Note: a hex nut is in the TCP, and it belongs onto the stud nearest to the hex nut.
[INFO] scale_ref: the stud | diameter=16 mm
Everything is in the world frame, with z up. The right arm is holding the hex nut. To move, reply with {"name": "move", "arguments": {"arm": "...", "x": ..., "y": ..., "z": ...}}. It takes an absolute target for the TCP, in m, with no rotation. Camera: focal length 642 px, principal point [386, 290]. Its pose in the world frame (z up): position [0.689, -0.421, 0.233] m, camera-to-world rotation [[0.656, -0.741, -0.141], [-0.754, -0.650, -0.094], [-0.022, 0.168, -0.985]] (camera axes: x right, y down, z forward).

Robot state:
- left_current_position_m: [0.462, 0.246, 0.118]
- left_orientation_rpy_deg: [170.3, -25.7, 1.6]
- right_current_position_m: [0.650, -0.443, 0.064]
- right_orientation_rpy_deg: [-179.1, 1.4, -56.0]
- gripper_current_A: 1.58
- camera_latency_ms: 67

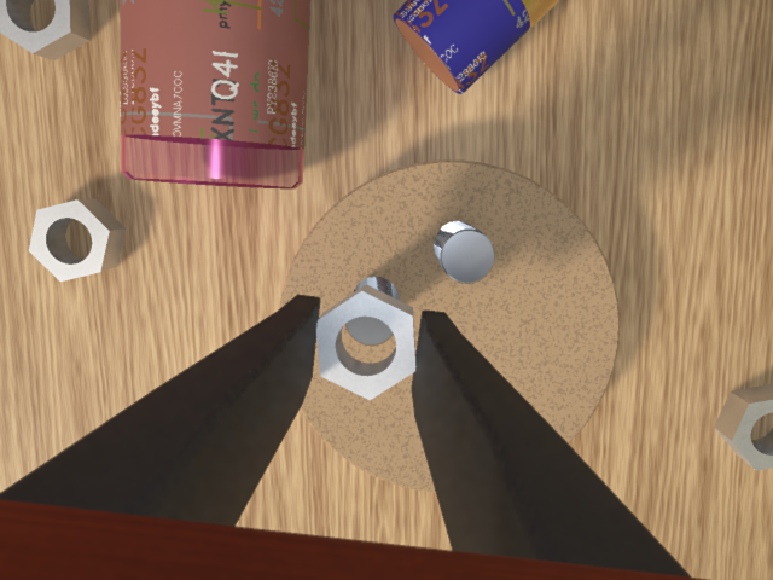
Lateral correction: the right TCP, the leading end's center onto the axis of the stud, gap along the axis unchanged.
{"name": "move", "arguments": {"arm": "right", "x": 0.654, "y": -0.440, "z": 0.064}}

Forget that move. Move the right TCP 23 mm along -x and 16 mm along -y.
{"name": "move", "arguments": {"arm": "right", "x": 0.627, "y": -0.459, "z": 0.064}}

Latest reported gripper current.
1.58 A
